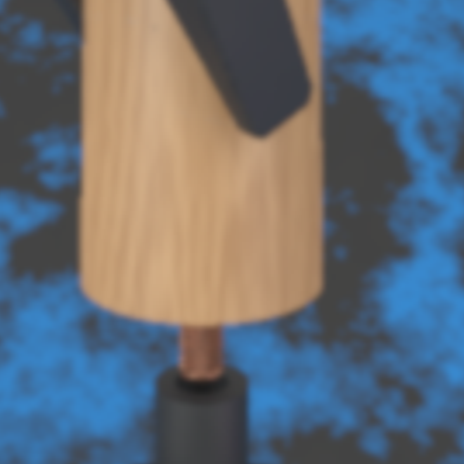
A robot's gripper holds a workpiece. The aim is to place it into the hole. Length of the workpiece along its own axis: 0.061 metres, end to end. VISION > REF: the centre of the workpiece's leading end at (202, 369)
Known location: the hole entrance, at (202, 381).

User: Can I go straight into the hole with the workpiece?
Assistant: Yes. It's lined up and straight, so slide it straight in.

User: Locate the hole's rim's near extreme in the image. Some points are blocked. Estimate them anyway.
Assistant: (202, 394)

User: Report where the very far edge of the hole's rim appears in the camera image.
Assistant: (202, 369)

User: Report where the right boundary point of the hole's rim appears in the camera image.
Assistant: (229, 381)

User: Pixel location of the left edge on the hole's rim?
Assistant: (174, 381)

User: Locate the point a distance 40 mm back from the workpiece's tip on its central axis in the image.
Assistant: (202, 74)

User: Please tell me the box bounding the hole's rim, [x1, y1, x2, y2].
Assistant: [174, 369, 229, 394]

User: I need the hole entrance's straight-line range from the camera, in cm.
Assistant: 12.5 cm

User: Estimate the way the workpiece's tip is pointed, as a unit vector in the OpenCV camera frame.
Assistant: [0.00, 0.97, 0.24]

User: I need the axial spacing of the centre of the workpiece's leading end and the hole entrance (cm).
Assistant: 0.18 cm

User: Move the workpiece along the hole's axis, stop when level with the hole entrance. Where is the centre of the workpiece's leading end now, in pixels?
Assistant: (202, 381)
